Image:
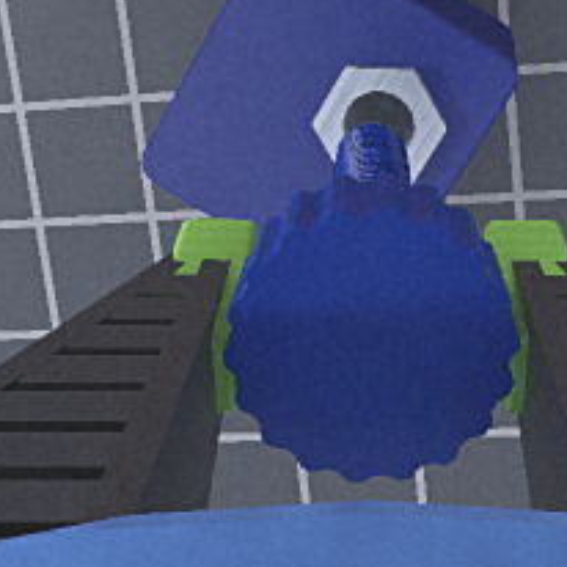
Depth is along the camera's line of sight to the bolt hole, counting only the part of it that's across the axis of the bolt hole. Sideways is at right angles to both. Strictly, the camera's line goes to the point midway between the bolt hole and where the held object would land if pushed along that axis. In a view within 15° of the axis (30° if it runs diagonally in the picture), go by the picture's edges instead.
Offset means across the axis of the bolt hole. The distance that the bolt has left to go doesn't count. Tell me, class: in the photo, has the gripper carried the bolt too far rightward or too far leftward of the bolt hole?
It has carried it too far rightward.
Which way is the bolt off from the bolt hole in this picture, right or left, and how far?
Right, 1 mm
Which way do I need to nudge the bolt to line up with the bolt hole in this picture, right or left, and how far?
Left, 1 mm
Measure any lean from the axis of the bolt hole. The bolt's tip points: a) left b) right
a
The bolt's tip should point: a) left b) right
b
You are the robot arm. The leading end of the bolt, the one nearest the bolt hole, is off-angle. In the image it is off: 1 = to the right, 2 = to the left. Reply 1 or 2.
2
